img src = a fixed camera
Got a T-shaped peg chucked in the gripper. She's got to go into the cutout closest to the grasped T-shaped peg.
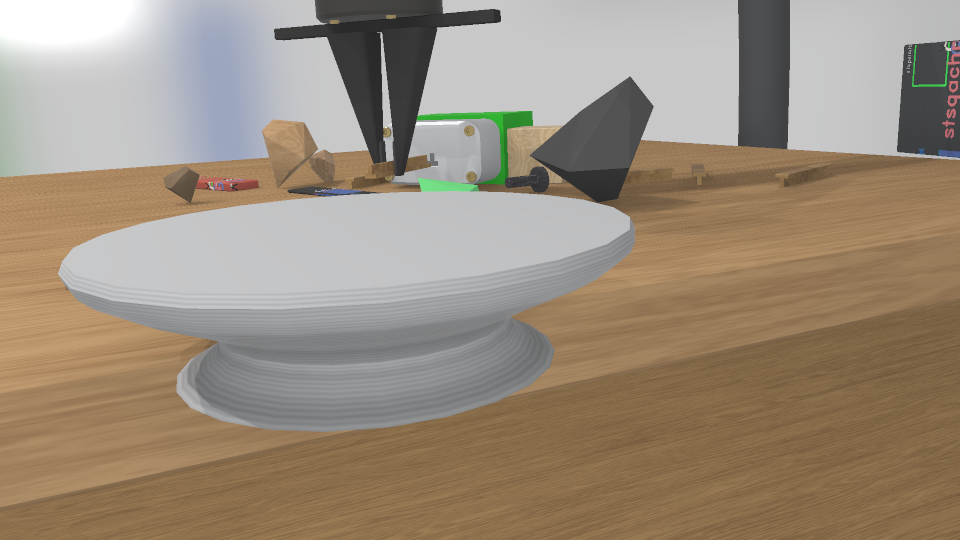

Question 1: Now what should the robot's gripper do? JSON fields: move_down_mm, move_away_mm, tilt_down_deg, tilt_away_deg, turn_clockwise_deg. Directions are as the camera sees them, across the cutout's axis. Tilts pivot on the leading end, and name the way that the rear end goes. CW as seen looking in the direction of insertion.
{"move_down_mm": 0.0, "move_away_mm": 0.0, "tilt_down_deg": 0, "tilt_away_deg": 1, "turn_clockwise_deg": 0}
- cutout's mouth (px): [432, 159]
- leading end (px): [425, 160]
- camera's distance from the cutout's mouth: 48.4 cm
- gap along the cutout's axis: 7.6 mm
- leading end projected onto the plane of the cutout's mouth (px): [432, 159]
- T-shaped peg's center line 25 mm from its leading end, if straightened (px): [403, 165]
